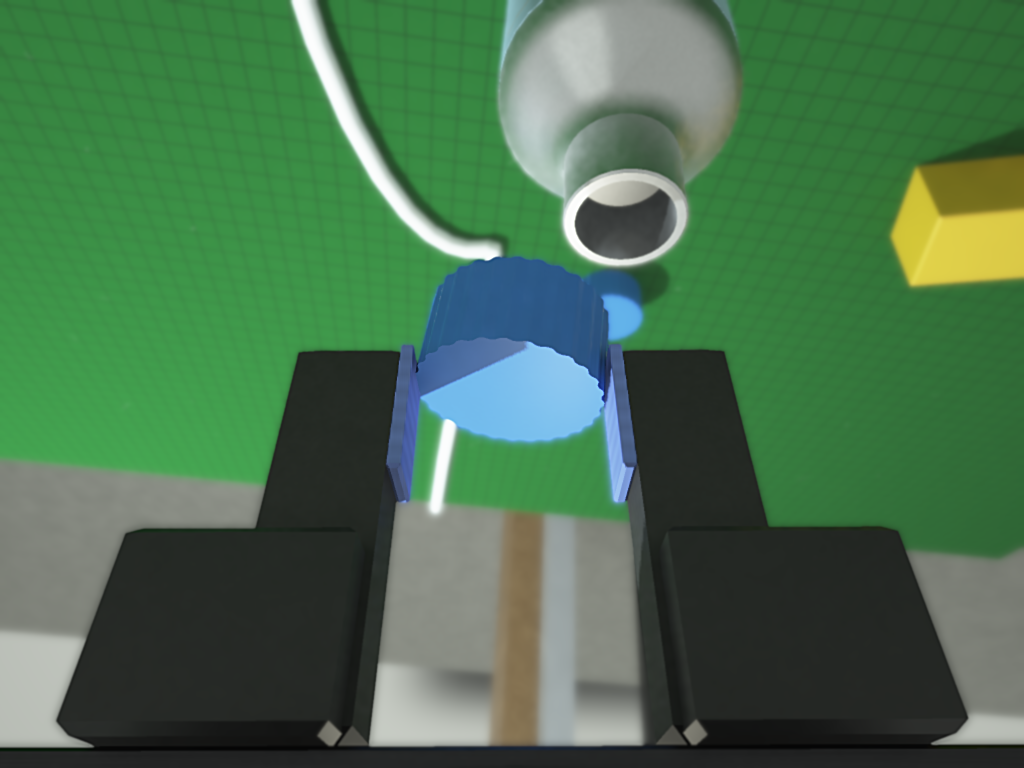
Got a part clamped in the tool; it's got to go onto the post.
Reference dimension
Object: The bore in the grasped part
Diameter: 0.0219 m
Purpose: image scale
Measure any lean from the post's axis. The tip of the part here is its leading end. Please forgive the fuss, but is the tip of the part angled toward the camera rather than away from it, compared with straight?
Yes
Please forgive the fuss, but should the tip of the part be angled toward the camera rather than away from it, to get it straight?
No
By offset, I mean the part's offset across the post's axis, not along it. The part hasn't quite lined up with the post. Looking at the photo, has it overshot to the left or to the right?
It has overshot to the left.
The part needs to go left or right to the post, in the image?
Right
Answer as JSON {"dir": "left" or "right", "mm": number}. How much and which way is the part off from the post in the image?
{"dir": "left", "mm": 16.4}
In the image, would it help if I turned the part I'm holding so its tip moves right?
No
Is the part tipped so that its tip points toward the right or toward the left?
Its tip points toward the right.
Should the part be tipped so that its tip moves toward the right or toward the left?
Its tip should move toward the left.
